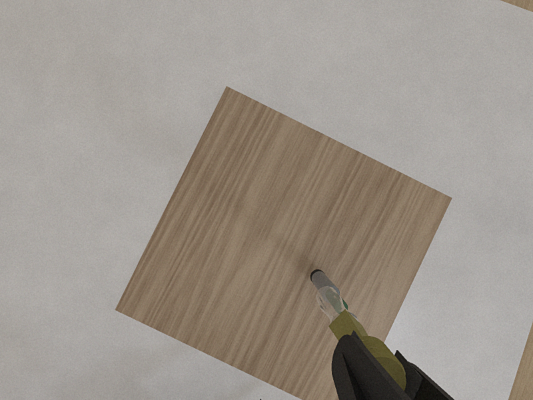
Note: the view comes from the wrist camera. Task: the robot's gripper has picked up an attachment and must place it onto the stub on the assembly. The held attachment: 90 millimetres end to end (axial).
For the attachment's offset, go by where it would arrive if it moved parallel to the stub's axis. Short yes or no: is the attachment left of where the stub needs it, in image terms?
Yes

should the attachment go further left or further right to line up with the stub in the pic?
further right

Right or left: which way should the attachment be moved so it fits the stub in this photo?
right

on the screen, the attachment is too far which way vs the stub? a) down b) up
b

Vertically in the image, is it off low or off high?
High

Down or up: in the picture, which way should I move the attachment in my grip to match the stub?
down
